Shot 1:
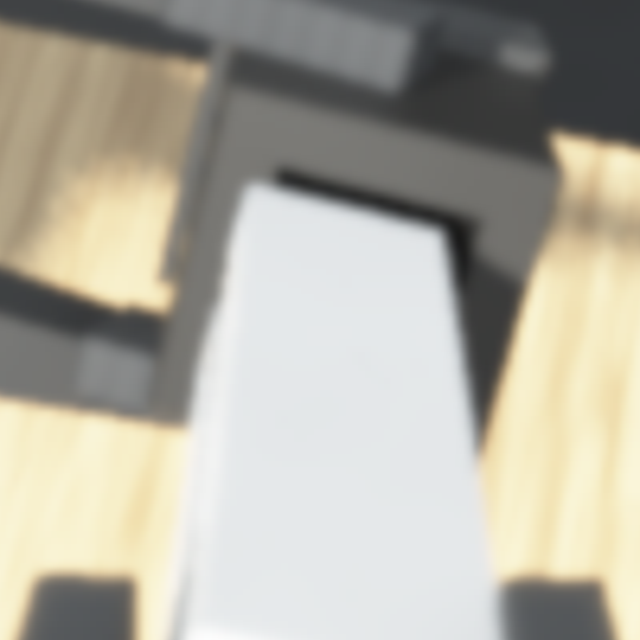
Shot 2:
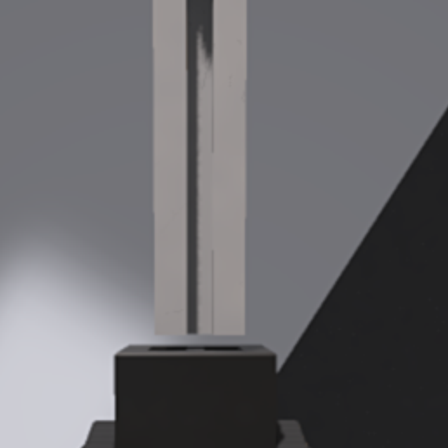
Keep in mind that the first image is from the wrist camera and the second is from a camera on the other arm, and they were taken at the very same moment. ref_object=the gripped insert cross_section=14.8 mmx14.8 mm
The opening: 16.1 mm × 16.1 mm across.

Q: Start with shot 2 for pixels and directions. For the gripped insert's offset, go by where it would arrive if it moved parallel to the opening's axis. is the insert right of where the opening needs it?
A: yes

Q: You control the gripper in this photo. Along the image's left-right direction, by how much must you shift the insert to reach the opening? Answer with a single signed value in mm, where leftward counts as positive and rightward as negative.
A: +1 mm

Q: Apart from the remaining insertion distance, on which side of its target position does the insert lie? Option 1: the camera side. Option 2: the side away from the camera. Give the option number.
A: 1

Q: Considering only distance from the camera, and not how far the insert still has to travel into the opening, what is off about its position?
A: It is too close to the camera
